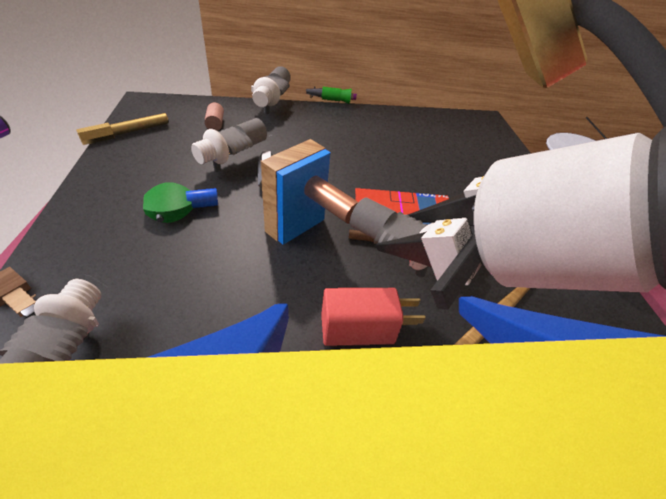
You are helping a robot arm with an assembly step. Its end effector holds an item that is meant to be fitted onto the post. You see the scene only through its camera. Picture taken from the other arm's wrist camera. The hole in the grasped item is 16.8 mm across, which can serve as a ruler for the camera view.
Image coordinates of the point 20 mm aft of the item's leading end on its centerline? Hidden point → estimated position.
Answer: (385, 225)

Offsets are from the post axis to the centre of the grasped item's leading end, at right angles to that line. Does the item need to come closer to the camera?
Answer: No.

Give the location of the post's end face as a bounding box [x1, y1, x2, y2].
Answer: [345, 202, 361, 223]

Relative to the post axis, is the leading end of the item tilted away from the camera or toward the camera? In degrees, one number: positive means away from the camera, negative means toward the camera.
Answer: -4

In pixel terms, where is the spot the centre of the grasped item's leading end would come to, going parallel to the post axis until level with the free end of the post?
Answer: (352, 207)

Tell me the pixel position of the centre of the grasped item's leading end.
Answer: (359, 212)

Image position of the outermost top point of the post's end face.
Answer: (360, 203)

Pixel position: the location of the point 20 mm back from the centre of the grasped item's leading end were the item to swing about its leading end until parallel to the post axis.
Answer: (383, 227)

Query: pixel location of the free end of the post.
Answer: (353, 213)

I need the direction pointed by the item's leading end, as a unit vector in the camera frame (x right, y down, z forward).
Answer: [-0.80, -0.46, 0.39]

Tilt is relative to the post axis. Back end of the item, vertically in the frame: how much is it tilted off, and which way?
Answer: 6°, up

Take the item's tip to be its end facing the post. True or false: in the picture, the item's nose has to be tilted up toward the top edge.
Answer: True

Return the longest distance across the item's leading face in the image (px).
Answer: 33

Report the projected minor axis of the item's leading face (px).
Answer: 12

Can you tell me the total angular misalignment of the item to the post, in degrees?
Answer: 7
